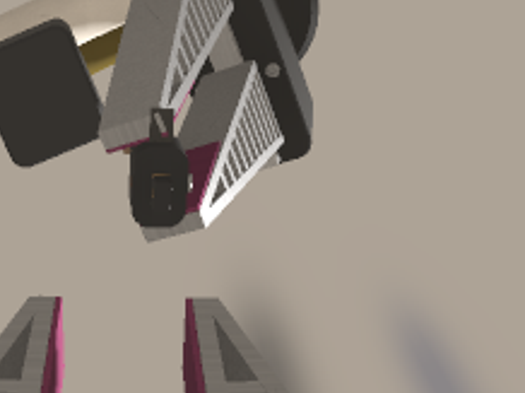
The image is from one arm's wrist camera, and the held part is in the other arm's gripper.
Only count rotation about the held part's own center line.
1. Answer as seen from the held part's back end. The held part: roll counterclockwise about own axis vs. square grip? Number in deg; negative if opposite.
25

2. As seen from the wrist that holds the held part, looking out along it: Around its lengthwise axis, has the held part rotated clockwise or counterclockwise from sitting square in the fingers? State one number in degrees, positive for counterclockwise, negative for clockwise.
25

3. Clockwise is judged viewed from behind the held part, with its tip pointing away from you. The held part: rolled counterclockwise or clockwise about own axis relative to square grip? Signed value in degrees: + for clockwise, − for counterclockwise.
-25
